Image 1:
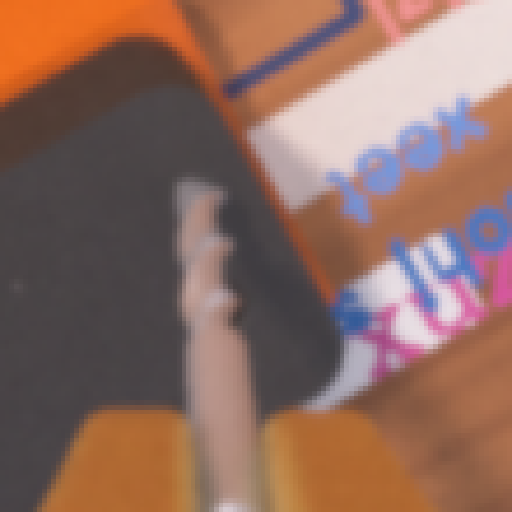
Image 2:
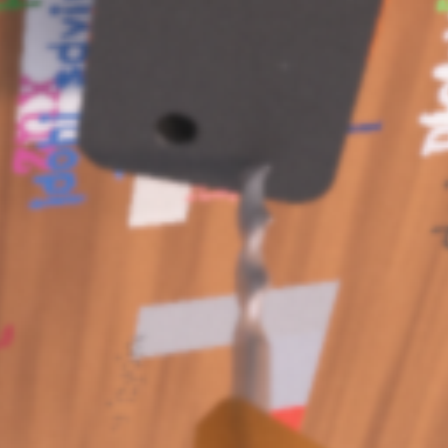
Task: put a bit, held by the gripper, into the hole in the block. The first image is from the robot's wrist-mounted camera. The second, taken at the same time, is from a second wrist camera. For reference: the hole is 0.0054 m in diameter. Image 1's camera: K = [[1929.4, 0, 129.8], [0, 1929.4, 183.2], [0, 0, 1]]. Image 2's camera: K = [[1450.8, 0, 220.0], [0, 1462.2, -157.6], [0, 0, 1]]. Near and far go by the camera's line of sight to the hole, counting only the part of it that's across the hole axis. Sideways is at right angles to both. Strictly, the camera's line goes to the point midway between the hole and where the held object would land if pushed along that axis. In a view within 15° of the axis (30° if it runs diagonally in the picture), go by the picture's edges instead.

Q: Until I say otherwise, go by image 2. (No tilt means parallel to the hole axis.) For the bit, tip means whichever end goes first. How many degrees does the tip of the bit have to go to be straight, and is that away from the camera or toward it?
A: 8.2°, toward the camera
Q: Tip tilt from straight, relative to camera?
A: 8.2° away from the camera.
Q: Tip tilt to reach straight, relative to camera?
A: 8.2° toward the camera.
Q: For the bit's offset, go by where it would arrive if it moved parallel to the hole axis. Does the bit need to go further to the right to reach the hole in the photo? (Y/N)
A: N
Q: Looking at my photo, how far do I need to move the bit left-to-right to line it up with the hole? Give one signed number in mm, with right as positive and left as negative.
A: -10.9 mm
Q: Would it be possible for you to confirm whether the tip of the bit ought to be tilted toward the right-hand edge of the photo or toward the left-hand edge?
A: It ought to be tilted toward the right-hand edge.
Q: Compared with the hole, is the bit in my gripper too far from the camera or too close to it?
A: It's too far from the camera.
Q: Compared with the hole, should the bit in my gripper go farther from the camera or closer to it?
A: It should go closer to the camera.
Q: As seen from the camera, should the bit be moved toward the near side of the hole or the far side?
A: near
